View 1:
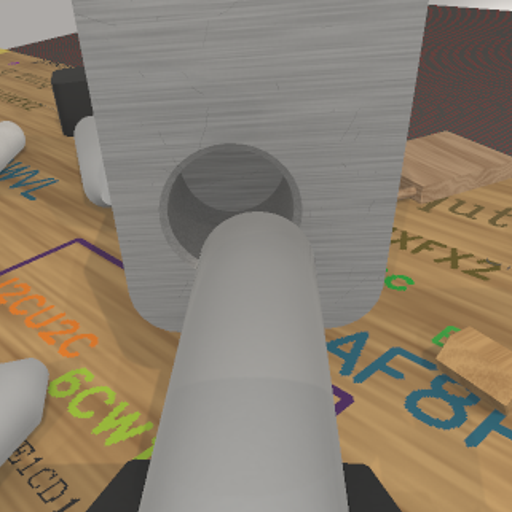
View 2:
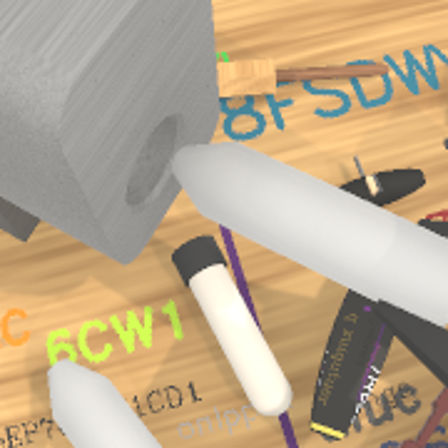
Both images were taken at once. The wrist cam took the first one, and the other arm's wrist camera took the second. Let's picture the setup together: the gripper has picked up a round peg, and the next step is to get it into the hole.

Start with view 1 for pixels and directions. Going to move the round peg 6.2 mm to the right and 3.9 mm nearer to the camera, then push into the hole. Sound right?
No. That move goes the wrong way. Tilt the round peg's tail end 2° to the right and 5° further from the camera, pivoting on its tip. Move the round peg 6.2 mm to the left and 3.9 mm nearer to the camera. Then push it straight in.
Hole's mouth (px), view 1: (230, 216)
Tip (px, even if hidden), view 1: (257, 239)
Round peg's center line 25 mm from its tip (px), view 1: (254, 293)
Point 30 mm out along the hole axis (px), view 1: (226, 289)
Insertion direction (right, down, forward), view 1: [0.05, -0.67, 0.74]
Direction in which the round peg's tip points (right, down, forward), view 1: [0.09, -0.60, 0.79]
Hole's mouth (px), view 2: (156, 164)
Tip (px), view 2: (179, 159)
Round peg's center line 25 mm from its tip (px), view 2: (252, 194)
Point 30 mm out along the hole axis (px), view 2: (248, 208)
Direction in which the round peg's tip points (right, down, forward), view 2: [-0.85, -0.41, 0.32]
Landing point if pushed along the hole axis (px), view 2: (168, 154)
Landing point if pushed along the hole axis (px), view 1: (257, 231)
